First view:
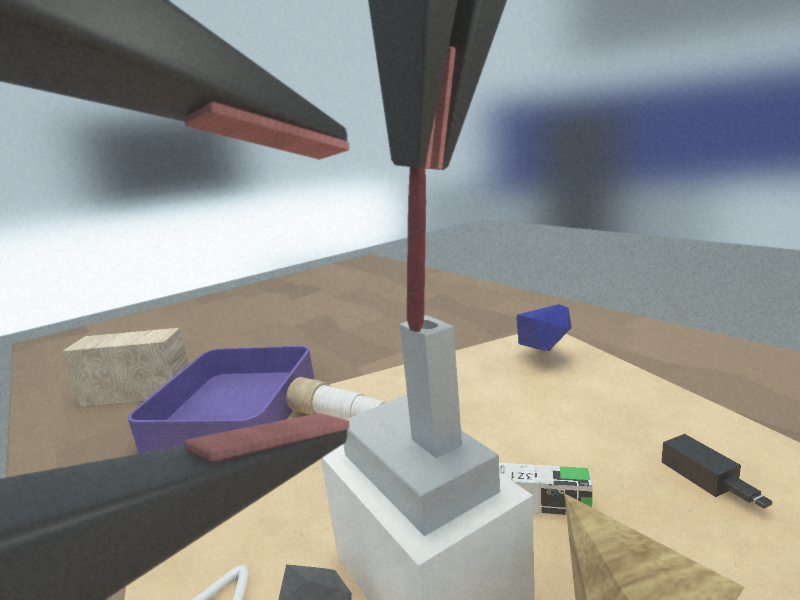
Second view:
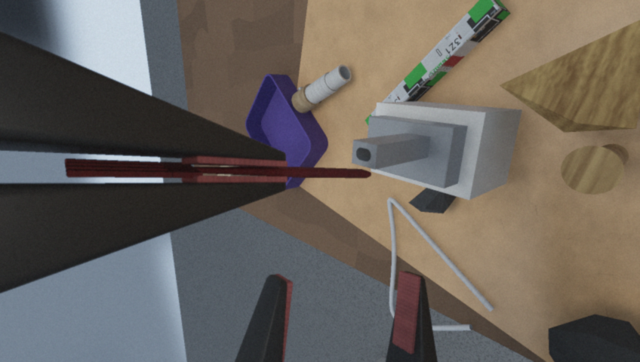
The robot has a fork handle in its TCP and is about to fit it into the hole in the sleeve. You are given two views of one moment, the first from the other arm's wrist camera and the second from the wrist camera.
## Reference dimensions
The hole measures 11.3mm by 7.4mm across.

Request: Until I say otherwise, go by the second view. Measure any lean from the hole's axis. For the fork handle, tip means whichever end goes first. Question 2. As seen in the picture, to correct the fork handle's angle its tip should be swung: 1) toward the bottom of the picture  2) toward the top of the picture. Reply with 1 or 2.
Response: 2
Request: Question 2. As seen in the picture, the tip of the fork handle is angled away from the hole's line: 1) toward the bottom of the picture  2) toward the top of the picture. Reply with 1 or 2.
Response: 1
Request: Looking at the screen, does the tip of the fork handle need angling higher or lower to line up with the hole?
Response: Higher
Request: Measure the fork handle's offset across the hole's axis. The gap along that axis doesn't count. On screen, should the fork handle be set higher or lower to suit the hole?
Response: higher
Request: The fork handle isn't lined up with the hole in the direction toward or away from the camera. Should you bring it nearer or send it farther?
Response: Farther
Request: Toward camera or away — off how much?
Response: 2.5 mm toward the camera.
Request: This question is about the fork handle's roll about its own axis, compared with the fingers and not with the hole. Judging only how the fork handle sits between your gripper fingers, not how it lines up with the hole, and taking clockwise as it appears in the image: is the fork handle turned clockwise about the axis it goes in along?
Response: Yes
